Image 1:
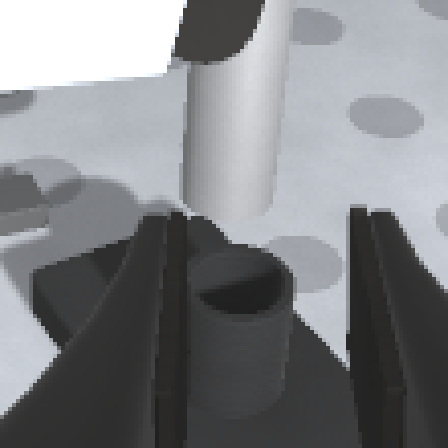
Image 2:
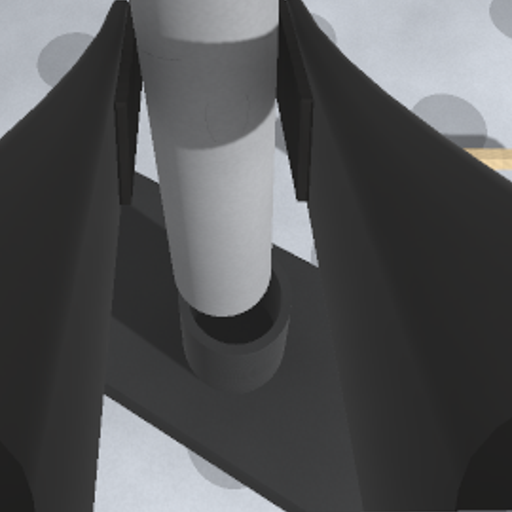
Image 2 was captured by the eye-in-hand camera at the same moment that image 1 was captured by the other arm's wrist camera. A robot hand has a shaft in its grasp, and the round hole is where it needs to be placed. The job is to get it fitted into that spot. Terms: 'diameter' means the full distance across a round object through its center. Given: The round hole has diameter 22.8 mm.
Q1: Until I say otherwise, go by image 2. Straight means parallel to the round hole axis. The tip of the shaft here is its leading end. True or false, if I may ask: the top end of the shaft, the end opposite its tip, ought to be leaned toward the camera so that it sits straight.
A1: True

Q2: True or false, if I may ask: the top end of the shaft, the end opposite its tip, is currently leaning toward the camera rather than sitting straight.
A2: False

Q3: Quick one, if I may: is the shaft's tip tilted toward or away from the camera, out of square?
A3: Toward

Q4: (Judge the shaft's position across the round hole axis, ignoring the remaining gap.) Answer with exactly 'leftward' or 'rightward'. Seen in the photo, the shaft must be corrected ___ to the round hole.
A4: rightward

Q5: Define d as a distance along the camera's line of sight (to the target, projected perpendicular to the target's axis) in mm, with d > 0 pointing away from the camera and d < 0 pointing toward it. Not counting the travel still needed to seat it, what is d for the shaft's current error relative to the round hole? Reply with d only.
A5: -4

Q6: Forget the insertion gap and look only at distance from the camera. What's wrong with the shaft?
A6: Too close to the camera.

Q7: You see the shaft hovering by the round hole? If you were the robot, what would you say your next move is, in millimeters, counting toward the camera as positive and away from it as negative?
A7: -4 mm

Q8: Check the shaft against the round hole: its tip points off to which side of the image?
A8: Right
